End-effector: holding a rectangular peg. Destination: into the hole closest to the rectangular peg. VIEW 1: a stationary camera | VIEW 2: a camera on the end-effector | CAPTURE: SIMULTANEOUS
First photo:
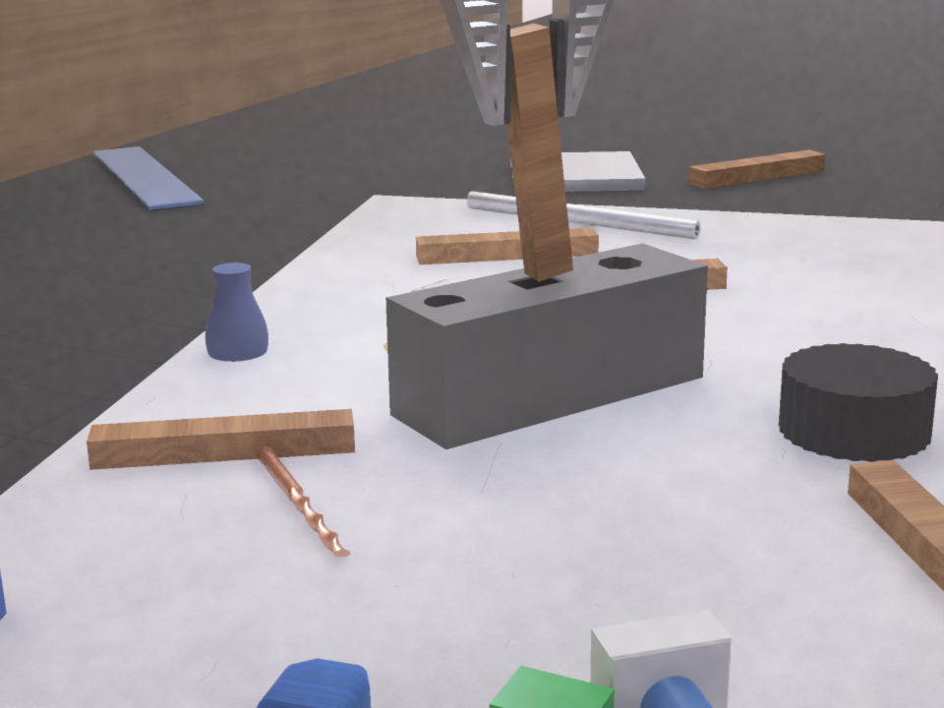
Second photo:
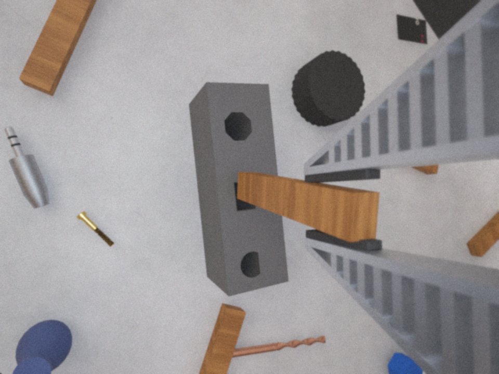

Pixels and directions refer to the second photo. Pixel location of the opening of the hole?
[245, 195]
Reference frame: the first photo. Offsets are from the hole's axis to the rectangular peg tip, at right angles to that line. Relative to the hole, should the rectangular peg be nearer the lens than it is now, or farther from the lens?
Nearer
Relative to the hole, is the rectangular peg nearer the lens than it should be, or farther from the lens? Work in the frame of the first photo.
Farther
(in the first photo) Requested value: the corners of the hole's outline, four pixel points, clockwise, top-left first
[508, 281], [543, 273], [562, 281], [527, 289]
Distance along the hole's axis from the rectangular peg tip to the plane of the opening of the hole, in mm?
2 mm
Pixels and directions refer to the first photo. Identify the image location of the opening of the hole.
[535, 281]
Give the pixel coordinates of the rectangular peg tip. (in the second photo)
[246, 185]
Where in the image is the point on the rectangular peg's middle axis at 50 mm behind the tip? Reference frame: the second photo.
[310, 202]
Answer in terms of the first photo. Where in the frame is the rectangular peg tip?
[548, 272]
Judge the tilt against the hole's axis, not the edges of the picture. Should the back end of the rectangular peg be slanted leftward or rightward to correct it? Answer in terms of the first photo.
It should be slanted rightward.
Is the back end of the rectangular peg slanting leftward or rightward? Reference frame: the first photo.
It slants leftward.
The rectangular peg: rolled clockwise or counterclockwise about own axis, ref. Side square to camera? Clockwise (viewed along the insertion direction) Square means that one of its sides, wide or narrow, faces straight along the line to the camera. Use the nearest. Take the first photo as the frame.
Counterclockwise
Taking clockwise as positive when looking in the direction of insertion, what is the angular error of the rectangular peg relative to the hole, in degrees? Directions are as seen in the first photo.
5°
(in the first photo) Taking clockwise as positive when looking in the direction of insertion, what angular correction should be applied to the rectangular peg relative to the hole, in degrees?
-5°
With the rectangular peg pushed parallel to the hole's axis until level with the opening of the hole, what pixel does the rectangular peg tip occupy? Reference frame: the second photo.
[244, 185]
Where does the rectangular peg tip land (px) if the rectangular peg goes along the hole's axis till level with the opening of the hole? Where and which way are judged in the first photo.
[548, 278]
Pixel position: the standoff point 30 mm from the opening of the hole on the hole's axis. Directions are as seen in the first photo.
[535, 182]
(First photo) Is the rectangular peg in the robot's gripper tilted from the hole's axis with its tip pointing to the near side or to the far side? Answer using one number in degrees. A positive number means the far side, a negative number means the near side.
+5
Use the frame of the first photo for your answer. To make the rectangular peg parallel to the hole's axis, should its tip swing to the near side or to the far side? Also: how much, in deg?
Near side, 5°
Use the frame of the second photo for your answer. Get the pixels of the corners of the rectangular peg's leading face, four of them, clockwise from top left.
[238, 171], [255, 172], [254, 198], [237, 198]
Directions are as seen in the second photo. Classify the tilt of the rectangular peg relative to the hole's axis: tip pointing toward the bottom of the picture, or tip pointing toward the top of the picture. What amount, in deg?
Up, 8°
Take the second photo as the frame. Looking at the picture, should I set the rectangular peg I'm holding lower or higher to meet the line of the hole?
lower
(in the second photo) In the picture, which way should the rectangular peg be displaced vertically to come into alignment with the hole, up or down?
Down
